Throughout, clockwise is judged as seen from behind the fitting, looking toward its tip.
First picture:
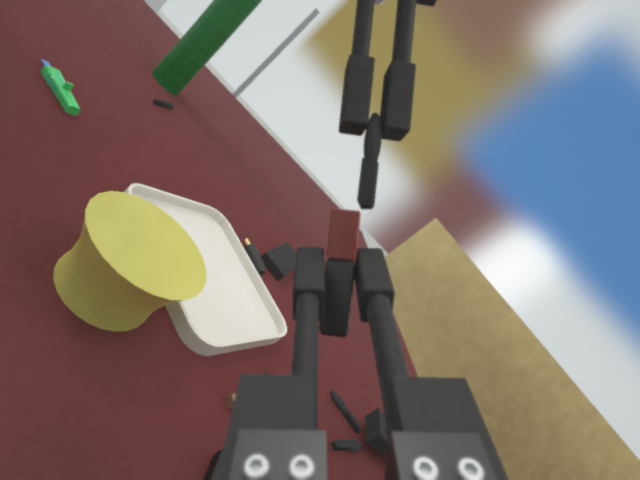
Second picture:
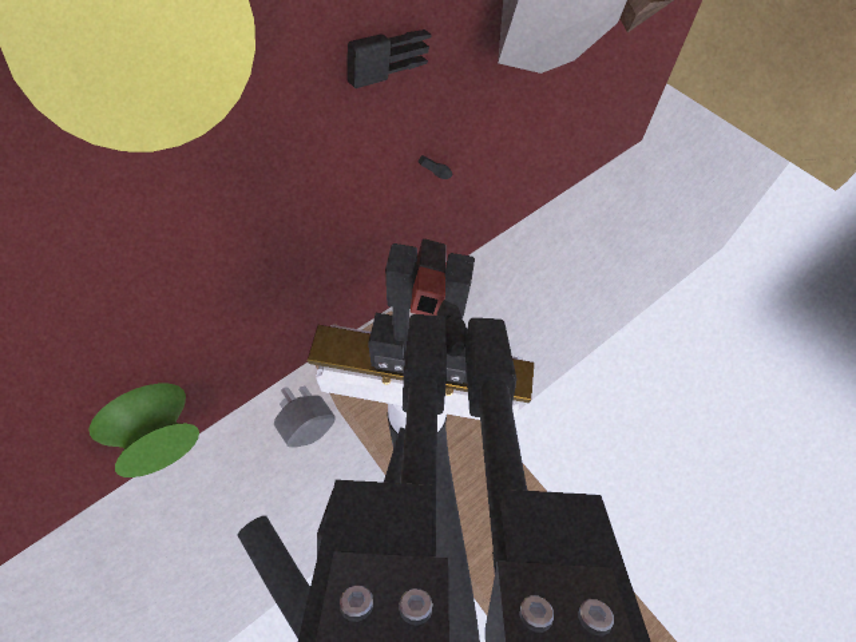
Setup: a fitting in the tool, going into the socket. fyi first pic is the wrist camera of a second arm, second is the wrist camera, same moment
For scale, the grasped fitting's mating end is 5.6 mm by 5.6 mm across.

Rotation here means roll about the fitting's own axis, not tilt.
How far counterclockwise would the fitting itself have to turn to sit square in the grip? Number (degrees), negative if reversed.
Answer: 23
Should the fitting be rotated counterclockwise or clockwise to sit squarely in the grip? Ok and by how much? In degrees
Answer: counterclockwise, 23°
